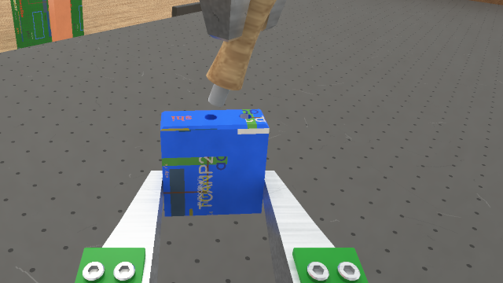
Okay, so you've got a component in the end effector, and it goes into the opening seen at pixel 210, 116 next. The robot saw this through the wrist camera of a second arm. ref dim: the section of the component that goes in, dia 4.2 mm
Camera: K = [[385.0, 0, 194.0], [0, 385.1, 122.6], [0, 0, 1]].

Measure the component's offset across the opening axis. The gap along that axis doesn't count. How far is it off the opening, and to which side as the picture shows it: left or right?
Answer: 1.4 mm to the right
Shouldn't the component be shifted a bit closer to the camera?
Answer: No
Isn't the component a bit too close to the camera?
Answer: Yes
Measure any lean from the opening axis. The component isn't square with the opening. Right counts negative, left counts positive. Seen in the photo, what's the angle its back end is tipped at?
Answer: -19°
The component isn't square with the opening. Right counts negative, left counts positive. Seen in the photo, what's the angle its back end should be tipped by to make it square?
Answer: 19°
